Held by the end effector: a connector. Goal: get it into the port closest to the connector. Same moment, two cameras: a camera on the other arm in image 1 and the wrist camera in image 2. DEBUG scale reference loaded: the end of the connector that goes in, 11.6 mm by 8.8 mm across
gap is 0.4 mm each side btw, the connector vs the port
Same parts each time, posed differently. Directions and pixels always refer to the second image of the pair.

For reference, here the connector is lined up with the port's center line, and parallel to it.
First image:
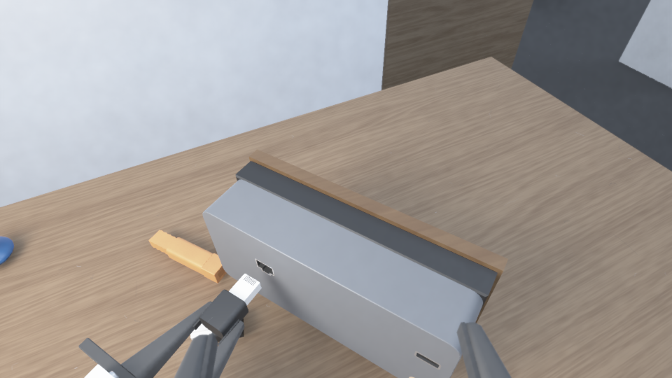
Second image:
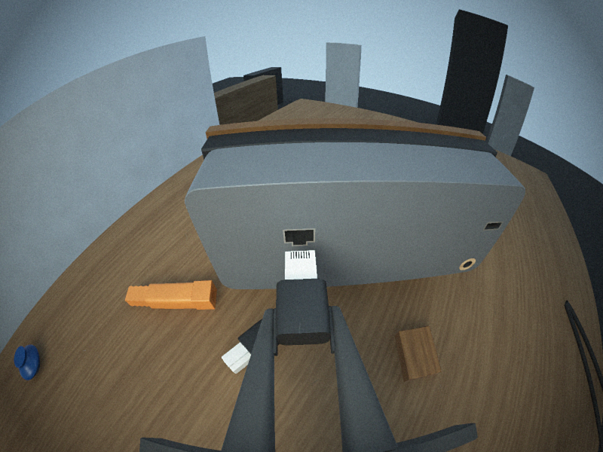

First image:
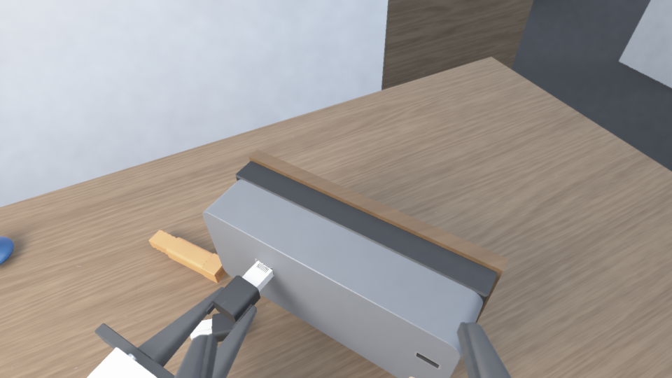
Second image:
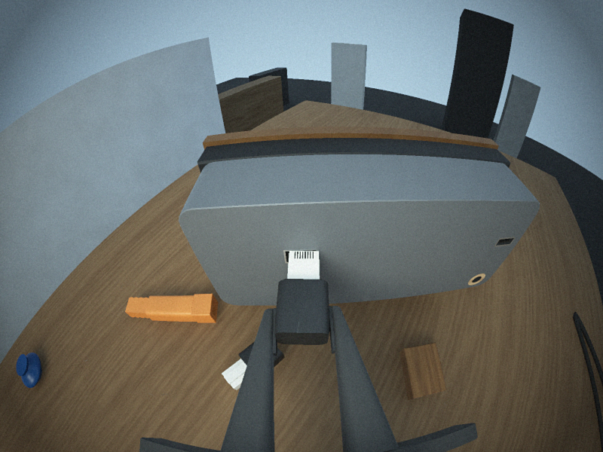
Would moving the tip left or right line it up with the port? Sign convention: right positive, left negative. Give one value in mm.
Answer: -1.3
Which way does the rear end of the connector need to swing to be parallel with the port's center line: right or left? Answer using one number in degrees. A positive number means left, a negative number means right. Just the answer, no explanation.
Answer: -2

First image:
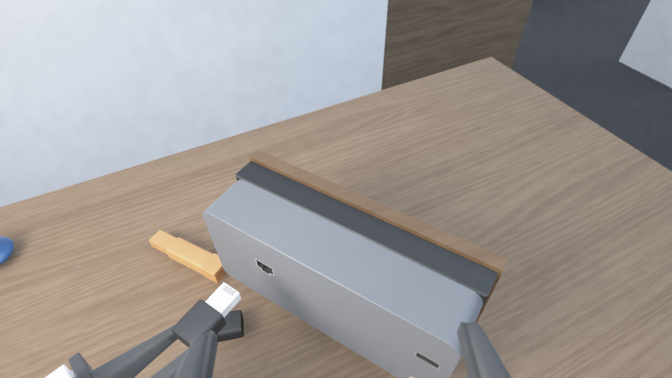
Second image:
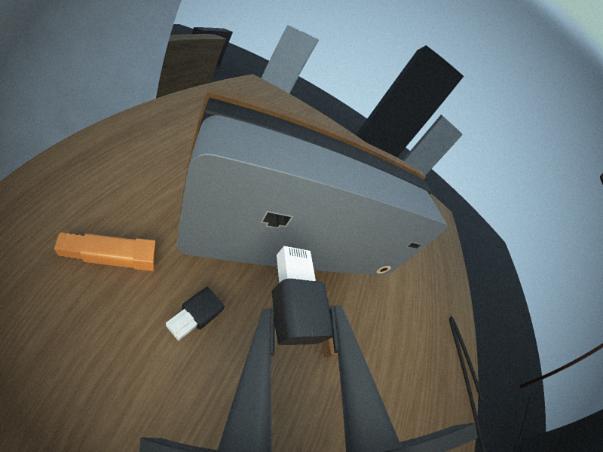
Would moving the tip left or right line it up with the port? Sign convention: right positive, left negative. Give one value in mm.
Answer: -5.1
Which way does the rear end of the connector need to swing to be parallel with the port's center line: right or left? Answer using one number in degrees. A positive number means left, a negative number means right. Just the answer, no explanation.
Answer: -1
